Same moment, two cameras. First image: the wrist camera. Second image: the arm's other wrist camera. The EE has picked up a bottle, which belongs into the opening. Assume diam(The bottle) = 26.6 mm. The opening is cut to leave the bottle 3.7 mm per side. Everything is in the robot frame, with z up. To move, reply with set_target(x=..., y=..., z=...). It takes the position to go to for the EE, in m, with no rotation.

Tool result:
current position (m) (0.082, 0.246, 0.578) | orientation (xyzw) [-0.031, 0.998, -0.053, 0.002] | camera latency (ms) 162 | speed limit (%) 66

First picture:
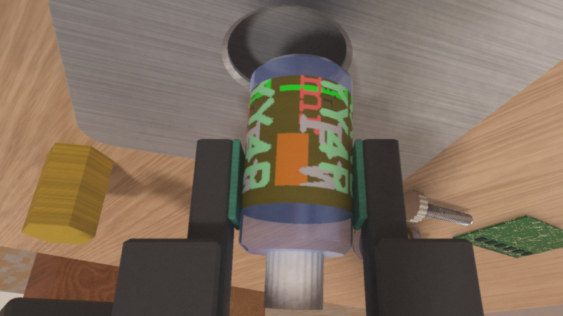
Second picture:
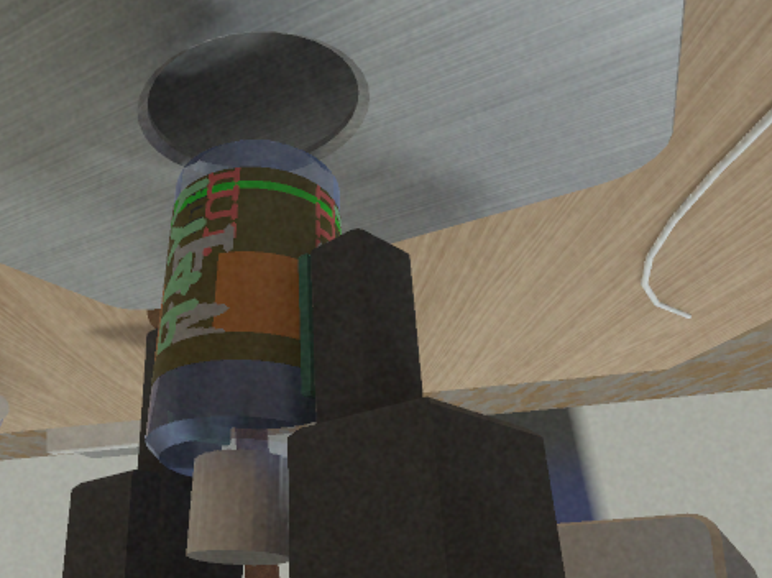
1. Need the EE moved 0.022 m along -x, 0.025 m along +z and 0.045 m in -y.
set_target(x=0.060, y=0.201, z=0.603)
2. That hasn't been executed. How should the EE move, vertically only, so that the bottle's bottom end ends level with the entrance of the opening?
set_target(x=0.082, y=0.246, z=0.568)
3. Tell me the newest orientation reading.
[-0.031, 0.998, -0.053, 0.002]
